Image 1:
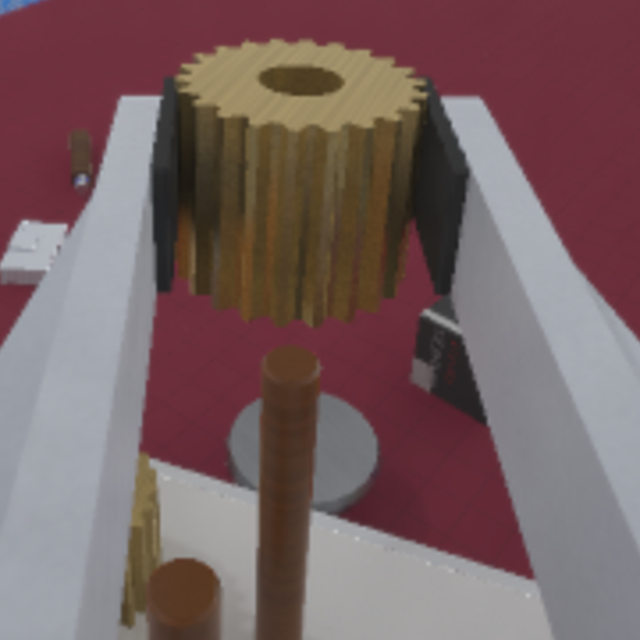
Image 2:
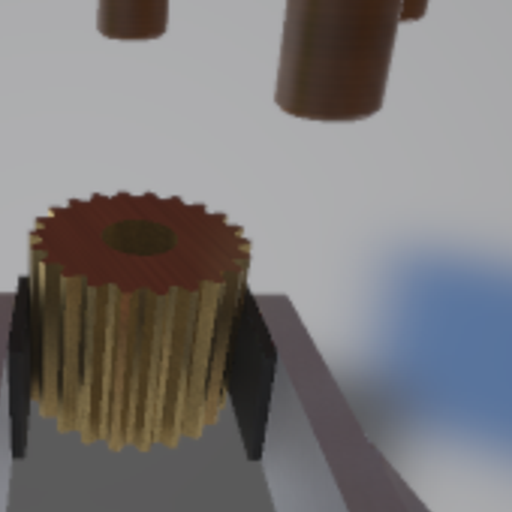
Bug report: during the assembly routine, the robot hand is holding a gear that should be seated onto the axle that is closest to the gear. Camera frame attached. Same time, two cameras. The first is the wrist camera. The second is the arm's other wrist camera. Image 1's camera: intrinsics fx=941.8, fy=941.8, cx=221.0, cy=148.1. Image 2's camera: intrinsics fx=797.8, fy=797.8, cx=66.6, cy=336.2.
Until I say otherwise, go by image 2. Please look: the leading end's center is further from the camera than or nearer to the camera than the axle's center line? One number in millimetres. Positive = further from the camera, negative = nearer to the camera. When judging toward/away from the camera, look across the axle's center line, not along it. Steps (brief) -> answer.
Image 2: leading end at [139, 237], axle at [131, 35]
Image 1: leading end at [288, 260], axle at [291, 362]
Let g be the gap along the axis, d the offset away from image 2's camera, and s the offset to the right in image 2
s ≈ 1.9 mm
In image 2 it looks 23.0 mm out along the axis: 0.99 g - 0.16 d = 23.0
In image 1 it looks 11.9 mm out along the axis: 0.74 g + 0.67 d - 0.11 s = 11.9
Solving: g = 22.2 mm, d = -6.4 mm
=> -6.4
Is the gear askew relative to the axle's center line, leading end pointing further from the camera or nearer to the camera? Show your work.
Leading end at [139, 237]
20 mm back along its center line: [128, 368]
If it were straight, that would be at [133, 375]
The difference has a component of 6.1 px further from the camera
At about 3.95 px/mm, that's 6.1 / 3.95 = 1.5 mm
Its tail end leans asin(1.5 / 20) = 4° that way, so its leading end points nearer to the camera
=> Nearer
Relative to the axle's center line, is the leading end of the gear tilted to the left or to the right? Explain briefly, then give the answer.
Leading end at [139, 237]
20 mm back along its center line: [128, 368]
If it were straight, that would be at [133, 375]
The difference has a component of 4.8 px to the left
At about 7.41 px/mm, that's 4.8 / 7.41 = 0.6 mm
Its tail end leans asin(0.6 / 20) = 2° that way, so its leading end points to the right
=> Right
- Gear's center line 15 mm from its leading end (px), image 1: [296, 145]
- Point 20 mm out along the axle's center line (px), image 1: [297, 242]
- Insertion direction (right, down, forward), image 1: [0.00, 0.87, 0.50]
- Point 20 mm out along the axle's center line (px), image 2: [125, 200]
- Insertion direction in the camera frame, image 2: [0.00, -0.87, -0.50]
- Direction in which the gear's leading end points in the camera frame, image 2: [0.02, -0.82, -0.57]
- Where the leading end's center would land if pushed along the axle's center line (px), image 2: [148, 45]
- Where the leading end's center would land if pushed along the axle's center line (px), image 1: [283, 397]
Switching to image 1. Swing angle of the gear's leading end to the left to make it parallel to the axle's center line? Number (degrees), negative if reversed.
-1
